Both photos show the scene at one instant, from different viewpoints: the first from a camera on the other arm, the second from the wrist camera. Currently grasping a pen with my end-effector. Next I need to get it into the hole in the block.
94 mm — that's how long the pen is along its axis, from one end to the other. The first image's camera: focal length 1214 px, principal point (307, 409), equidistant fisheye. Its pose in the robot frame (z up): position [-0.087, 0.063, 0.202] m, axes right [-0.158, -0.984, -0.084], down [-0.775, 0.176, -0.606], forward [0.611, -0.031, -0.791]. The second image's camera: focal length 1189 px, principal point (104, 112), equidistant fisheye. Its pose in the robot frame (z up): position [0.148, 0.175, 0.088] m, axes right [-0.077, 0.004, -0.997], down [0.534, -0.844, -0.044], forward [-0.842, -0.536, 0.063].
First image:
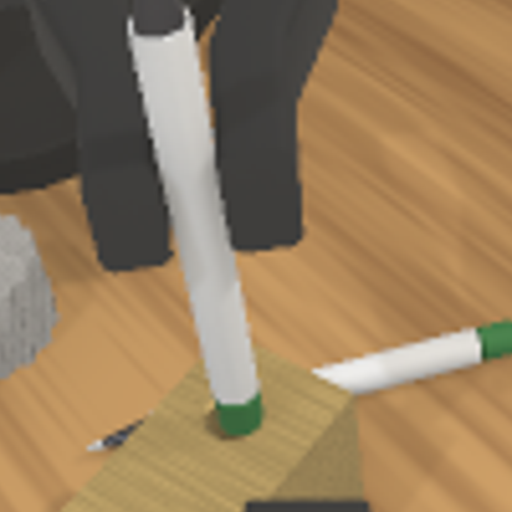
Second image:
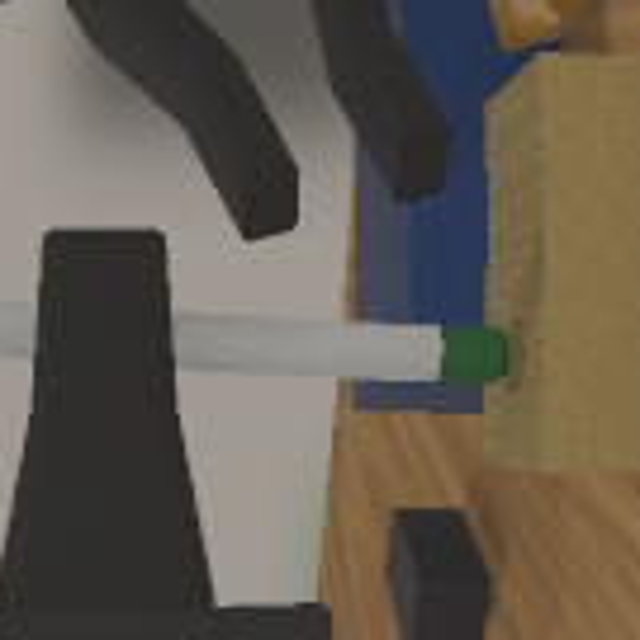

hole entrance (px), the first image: (231, 416)
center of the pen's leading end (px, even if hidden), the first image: (242, 421)
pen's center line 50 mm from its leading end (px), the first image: (196, 202)
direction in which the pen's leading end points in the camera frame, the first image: [0.08, 0.59, 0.80]
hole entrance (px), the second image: (514, 356)
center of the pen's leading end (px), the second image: (504, 356)
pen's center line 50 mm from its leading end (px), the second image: (130, 337)
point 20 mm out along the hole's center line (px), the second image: (366, 354)
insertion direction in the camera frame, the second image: [1.00, 0.04, -0.06]
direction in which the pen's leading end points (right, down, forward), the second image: [1.00, 0.06, -0.08]
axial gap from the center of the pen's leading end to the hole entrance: 0.7 mm
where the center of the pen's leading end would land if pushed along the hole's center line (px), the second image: (509, 356)
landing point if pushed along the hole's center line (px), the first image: (242, 423)

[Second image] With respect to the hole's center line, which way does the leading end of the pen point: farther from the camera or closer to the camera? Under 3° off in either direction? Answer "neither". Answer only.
neither

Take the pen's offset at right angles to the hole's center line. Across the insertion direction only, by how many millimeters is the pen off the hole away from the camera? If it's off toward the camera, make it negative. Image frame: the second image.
+2.6 mm
